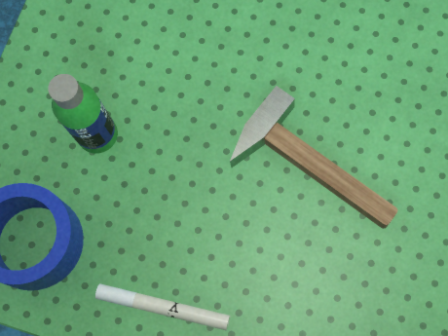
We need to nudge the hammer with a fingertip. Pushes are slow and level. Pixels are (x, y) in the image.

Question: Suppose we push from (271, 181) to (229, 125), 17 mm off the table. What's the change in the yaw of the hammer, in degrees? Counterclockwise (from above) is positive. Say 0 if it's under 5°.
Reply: -36
